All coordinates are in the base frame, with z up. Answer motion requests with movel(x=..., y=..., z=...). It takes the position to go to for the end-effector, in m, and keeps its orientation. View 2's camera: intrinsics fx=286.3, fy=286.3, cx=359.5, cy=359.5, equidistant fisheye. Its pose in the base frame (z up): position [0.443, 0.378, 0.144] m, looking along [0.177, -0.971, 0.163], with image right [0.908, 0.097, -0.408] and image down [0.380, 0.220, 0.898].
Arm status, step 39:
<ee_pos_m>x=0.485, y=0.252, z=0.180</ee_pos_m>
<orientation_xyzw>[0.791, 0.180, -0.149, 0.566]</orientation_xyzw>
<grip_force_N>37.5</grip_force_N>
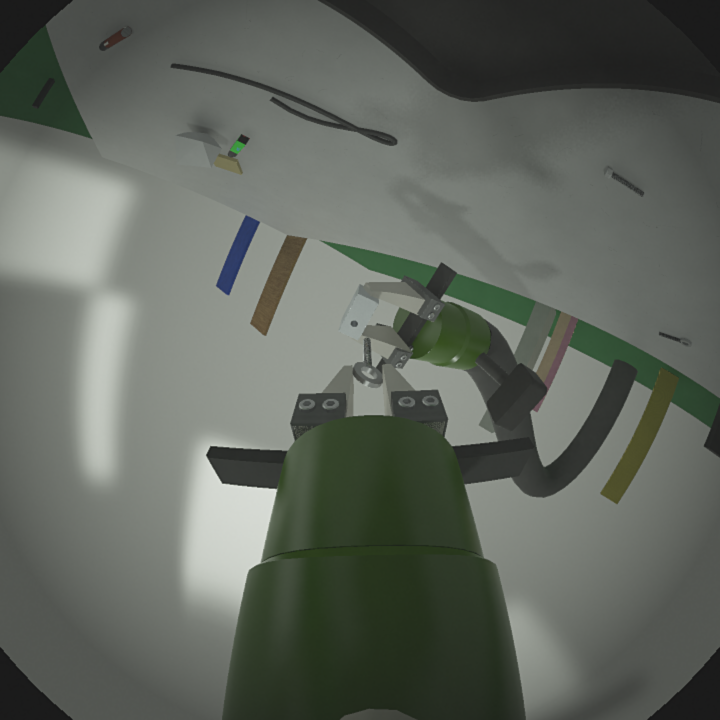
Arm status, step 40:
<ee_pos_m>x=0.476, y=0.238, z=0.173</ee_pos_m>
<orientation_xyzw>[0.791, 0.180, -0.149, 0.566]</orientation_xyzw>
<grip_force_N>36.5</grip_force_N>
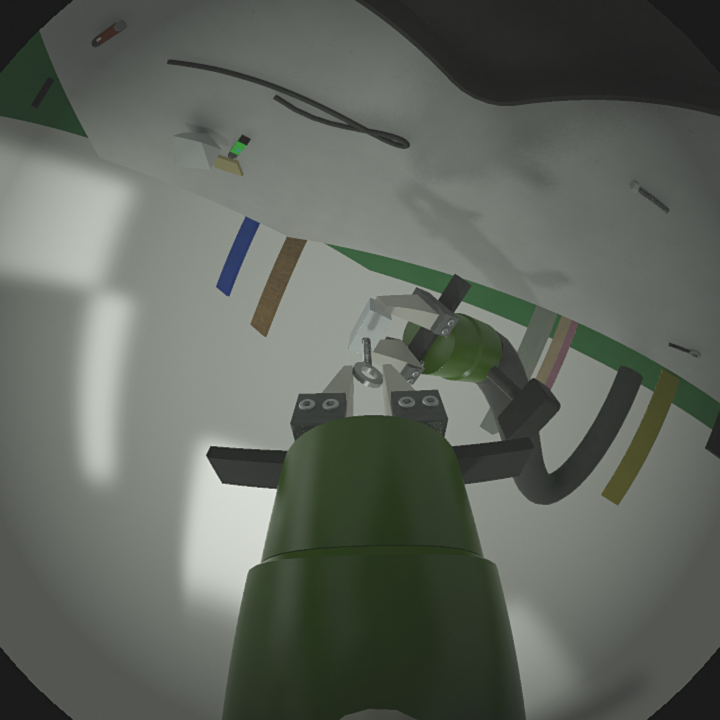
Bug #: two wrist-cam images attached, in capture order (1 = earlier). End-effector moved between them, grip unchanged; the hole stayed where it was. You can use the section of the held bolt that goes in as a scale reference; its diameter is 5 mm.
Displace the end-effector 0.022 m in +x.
movel(x=0.498, y=0.238, z=0.173)
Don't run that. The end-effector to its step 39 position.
movel(x=0.485, y=0.252, z=0.180)
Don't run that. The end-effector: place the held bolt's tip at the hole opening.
movel(x=0.477, y=0.230, z=0.174)
